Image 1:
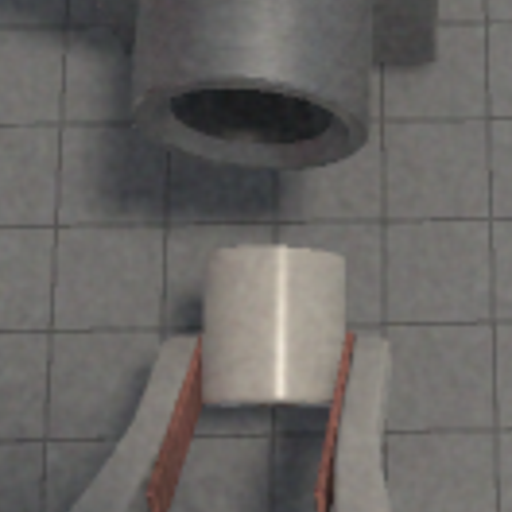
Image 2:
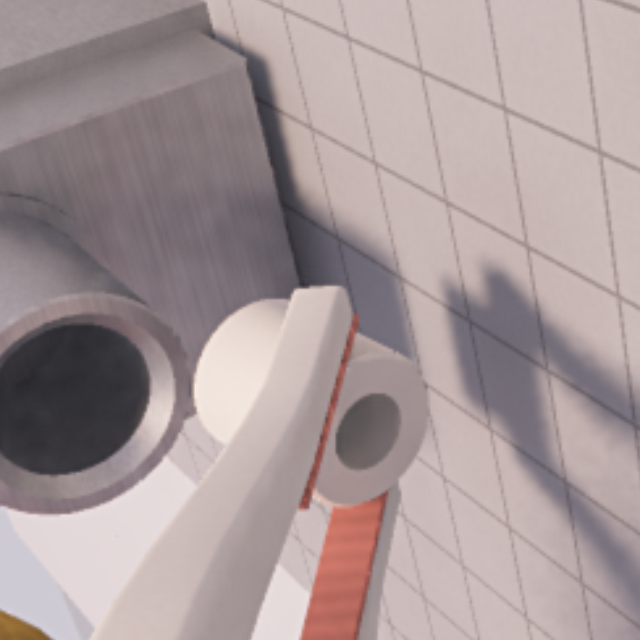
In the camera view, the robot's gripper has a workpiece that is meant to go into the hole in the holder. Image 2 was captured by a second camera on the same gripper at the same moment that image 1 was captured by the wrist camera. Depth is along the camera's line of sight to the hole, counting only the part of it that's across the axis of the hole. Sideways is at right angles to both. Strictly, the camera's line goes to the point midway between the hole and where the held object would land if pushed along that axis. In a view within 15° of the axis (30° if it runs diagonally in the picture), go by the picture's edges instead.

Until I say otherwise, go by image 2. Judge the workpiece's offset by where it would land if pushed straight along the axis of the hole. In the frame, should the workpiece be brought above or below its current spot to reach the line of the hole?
Below
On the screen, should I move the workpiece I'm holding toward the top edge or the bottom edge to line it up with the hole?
bottom
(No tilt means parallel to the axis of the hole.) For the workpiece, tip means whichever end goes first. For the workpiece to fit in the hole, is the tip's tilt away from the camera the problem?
No
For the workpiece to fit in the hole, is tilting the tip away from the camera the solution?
Yes
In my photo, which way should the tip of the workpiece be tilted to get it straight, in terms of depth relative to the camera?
Away from the camera
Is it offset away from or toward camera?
Away
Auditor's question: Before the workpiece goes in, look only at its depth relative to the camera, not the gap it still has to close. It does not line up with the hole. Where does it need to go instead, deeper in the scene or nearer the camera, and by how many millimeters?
Nearer the camera, 7.0 mm
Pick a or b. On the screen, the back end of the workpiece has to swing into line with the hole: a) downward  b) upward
a
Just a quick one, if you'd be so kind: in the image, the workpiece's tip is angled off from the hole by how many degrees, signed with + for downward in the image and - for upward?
+8°
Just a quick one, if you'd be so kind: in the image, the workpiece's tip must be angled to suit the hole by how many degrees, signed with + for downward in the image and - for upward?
-8°
